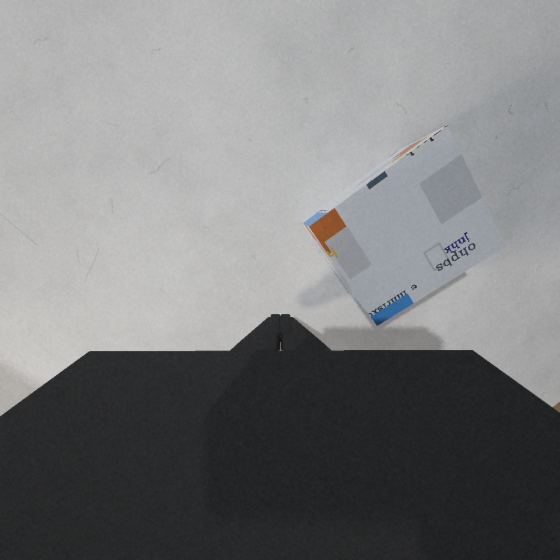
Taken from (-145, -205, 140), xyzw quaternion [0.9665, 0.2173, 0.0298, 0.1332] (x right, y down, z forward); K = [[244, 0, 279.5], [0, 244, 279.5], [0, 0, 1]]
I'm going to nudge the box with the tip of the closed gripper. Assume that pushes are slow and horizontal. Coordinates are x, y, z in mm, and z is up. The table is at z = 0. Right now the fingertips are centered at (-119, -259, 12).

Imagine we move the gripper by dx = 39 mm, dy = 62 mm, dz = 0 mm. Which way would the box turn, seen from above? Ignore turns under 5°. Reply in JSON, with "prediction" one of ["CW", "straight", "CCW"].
{"prediction": "CCW"}
